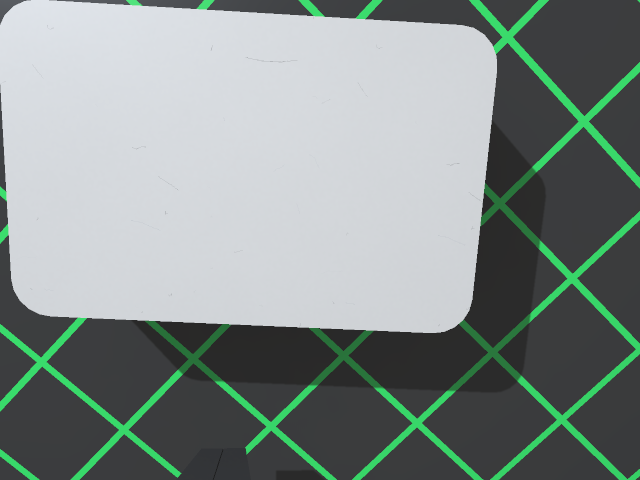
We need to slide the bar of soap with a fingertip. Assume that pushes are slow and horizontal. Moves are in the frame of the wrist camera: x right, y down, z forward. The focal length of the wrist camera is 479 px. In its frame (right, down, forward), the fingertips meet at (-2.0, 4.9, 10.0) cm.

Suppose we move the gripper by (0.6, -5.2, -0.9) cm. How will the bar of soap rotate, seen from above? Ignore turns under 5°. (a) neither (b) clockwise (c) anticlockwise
a

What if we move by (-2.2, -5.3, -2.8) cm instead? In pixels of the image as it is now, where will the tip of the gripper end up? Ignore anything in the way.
(43, 213)
